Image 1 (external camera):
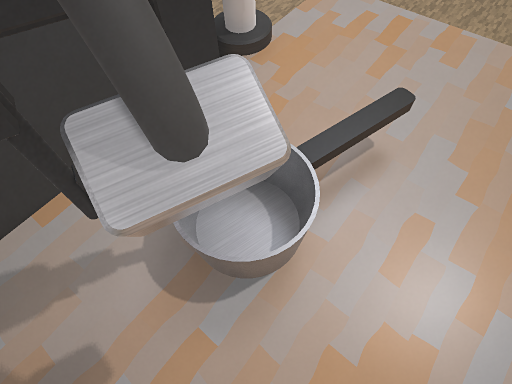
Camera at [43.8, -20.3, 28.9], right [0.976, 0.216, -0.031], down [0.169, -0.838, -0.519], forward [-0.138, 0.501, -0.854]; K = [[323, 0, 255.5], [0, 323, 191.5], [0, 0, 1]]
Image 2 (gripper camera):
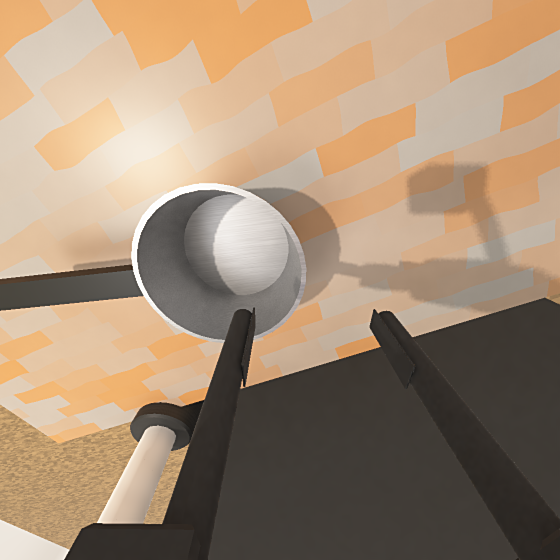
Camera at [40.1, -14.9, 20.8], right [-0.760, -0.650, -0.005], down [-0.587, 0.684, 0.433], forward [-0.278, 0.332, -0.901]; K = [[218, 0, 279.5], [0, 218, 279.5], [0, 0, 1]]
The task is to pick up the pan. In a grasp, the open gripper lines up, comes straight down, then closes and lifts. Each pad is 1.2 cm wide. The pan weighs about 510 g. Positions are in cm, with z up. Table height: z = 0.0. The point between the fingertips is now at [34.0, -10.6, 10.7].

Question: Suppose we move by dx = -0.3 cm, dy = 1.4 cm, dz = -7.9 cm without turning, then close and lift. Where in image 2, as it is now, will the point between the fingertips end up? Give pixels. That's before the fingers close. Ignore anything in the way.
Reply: [293, 277]

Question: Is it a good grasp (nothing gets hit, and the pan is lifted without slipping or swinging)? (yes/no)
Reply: no

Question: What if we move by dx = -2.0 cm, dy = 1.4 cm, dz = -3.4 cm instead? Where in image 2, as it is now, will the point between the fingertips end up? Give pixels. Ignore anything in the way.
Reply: [313, 316]

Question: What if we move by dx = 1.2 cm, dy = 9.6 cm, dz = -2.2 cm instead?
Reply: [213, 369]

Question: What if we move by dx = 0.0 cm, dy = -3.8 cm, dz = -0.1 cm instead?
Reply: [365, 269]

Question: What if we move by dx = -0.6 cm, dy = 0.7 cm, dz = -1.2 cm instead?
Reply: [309, 318]
